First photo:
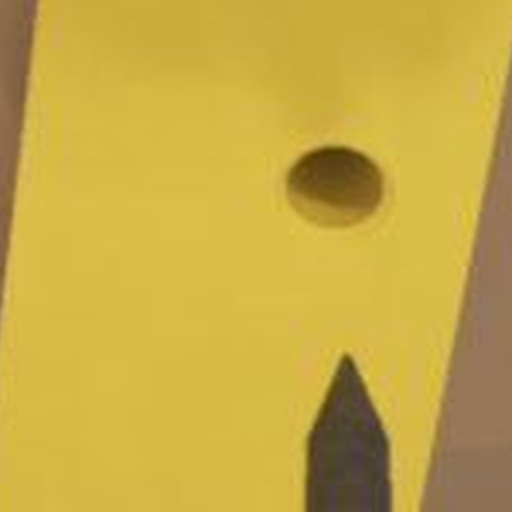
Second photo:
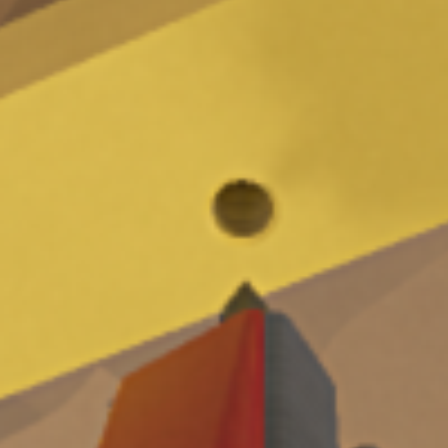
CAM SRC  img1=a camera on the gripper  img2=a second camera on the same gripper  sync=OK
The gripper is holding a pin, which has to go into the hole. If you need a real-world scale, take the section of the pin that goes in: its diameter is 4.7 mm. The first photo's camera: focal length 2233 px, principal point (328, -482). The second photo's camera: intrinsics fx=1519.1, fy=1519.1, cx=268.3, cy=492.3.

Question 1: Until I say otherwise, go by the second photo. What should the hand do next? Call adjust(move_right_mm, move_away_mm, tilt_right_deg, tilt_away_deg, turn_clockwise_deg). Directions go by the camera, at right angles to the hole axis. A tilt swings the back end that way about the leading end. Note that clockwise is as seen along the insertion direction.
adjust(-0.4, -0.6, 0, 0, 0)
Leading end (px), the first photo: (347, 358)
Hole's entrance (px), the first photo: (334, 194)
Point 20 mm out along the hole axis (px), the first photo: (335, 413)
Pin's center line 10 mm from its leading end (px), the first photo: (348, 485)
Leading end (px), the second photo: (245, 283)
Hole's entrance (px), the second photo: (242, 212)
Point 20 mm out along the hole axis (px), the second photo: (242, 299)
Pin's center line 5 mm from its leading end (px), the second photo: (245, 307)
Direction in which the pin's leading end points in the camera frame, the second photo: [-0.01, -0.56, 0.83]
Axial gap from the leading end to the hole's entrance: 15.4 mm
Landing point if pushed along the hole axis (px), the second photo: (245, 217)
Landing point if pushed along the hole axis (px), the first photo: (345, 194)
